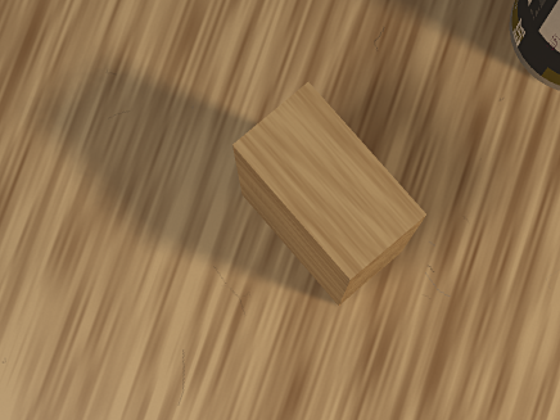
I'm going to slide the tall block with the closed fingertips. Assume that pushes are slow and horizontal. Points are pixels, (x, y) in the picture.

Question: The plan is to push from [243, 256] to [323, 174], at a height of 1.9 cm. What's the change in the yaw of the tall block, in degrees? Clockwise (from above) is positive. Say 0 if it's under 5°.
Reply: 42
